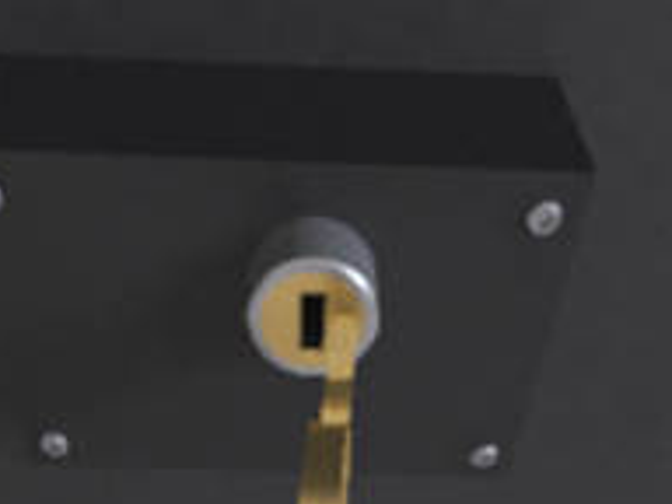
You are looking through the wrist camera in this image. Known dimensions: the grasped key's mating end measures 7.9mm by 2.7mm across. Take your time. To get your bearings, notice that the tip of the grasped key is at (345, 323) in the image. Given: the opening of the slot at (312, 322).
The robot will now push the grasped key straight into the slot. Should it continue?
No. Tilt the grasped key's back end 4° to the right, pivoting on its tip. Twist it 2° clockwise, as seen from its back end. Move the grasped key 4.3 mm to the left and 0.9 mm further from the camera. Then push it straight in.
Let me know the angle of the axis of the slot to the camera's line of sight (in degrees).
33
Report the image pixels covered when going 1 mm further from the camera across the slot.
6.8
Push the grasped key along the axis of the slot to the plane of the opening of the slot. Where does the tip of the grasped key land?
(345, 315)
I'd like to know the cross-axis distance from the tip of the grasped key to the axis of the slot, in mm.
4.4
